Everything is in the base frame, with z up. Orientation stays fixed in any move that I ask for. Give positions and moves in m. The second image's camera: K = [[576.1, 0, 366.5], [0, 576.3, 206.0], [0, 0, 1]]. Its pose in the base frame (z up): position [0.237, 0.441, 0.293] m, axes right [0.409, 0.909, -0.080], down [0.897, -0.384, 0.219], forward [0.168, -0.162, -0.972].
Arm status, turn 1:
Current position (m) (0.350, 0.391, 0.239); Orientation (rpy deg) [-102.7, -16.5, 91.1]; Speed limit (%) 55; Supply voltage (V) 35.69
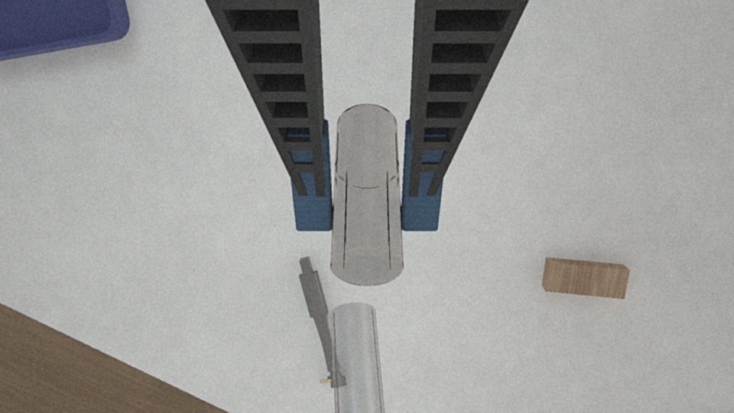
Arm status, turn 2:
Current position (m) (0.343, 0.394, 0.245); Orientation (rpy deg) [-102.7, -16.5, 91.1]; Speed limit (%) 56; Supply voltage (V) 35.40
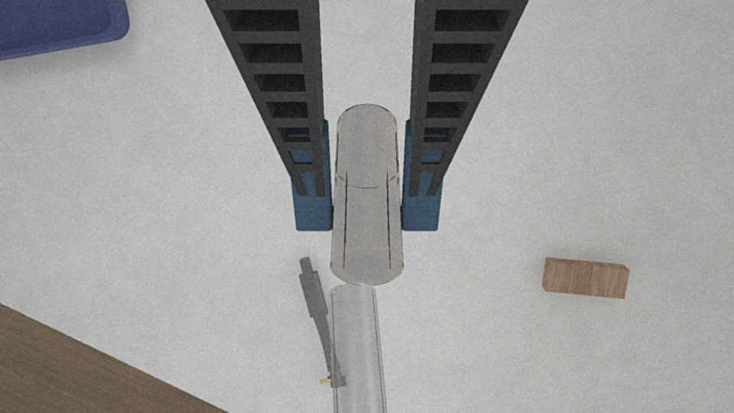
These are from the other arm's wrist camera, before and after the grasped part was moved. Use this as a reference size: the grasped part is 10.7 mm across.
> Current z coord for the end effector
0.245
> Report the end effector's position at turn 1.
(0.350, 0.391, 0.239)
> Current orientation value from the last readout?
[-102.7, -16.5, 91.1]
